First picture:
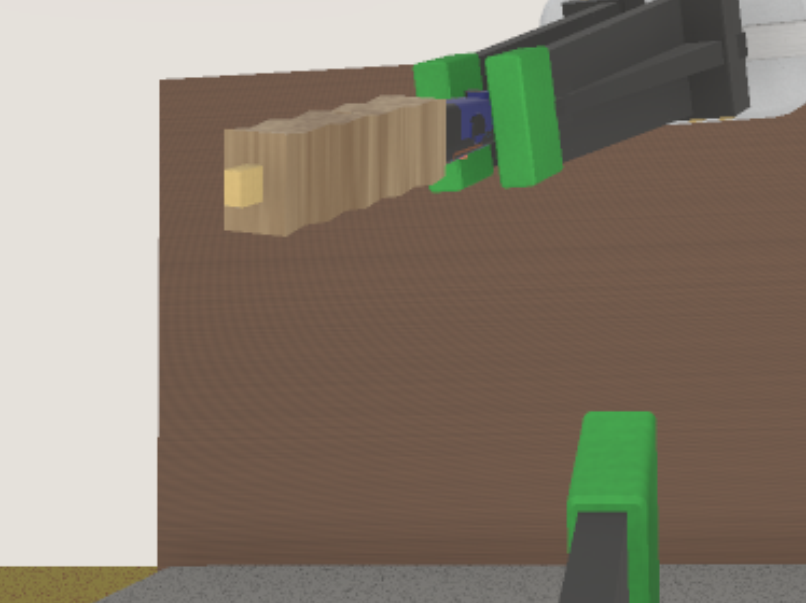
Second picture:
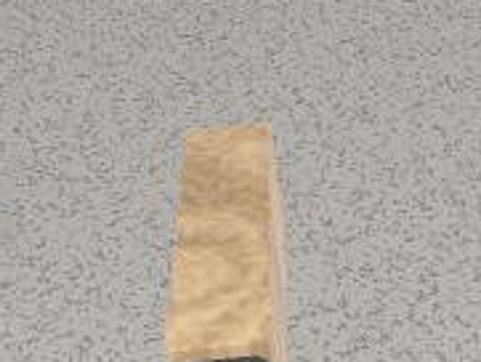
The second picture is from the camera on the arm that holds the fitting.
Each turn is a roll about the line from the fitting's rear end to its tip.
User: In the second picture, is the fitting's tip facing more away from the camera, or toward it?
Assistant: Away

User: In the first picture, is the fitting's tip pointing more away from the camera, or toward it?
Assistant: Toward

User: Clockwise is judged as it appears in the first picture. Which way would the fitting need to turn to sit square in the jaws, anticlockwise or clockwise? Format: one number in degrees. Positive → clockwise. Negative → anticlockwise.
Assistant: -8
